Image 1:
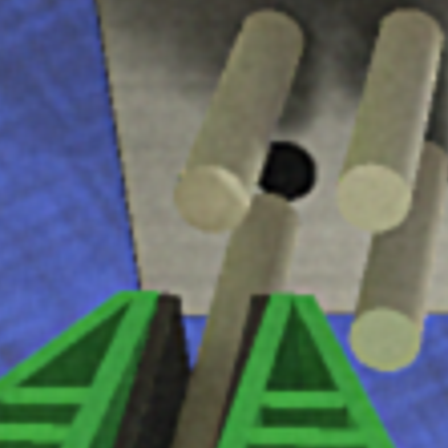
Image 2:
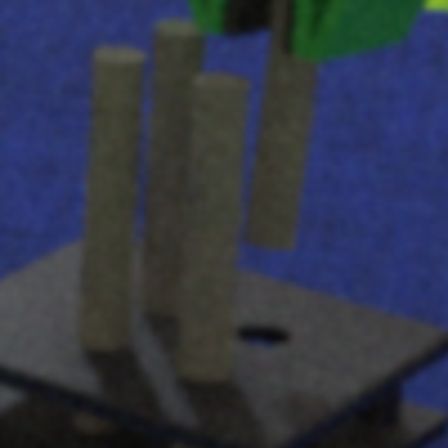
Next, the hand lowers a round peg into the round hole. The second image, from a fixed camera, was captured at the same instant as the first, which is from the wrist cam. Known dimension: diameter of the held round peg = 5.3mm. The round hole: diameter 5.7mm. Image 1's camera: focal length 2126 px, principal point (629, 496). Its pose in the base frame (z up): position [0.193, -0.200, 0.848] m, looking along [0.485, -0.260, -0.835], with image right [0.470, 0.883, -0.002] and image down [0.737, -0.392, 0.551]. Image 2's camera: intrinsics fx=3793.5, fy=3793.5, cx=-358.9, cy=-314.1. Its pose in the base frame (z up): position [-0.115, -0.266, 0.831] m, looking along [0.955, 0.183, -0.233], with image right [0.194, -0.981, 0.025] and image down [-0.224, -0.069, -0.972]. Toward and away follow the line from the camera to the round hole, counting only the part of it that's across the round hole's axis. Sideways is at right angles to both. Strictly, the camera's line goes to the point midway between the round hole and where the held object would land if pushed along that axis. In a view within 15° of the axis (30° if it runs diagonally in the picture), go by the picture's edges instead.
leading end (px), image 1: (267, 221)
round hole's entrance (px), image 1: (284, 171)
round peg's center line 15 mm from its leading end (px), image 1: (240, 328)
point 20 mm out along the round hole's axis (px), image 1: (249, 279)
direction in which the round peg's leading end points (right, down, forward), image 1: [0.01, -0.65, 0.76]
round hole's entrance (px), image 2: (262, 335)
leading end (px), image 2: (268, 243)
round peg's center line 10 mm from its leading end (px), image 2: (281, 146)
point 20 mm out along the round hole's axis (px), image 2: (275, 147)
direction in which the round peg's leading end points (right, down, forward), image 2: [-0.11, 0.98, 0.14]
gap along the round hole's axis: 9.9 mm
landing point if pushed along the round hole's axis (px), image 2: (262, 335)
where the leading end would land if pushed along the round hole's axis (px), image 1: (284, 170)
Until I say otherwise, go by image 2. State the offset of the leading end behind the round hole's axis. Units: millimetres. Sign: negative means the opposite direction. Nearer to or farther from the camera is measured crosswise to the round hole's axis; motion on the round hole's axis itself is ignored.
-0.1
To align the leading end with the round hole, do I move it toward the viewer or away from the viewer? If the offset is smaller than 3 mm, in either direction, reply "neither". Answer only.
neither
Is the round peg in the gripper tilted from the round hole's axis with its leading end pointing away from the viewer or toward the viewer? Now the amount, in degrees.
6° toward
